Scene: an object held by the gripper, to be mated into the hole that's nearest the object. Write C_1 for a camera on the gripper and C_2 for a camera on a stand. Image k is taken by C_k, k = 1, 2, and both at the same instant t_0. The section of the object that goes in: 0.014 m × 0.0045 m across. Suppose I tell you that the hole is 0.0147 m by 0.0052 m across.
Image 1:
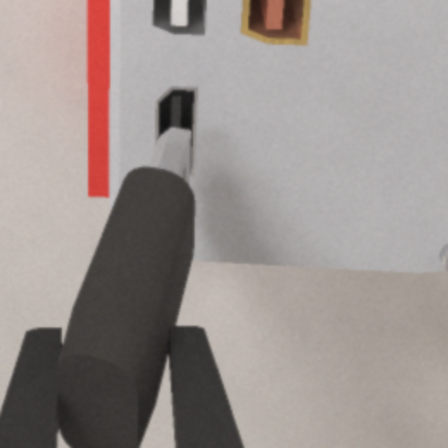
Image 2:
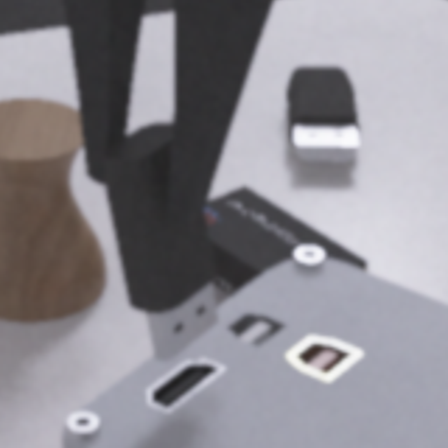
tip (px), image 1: (174, 168)
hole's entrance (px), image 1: (175, 131)
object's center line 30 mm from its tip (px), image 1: (111, 365)
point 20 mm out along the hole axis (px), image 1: (176, 236)
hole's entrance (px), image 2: (181, 383)
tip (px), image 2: (183, 340)
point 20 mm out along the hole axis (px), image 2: (184, 279)
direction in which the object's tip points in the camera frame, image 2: [0.17, 0.85, 0.49]
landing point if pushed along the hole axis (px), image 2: (181, 382)
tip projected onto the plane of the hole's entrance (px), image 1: (174, 130)
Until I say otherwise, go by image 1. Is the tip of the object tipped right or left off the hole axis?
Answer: right
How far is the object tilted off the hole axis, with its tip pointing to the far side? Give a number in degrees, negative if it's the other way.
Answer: -1
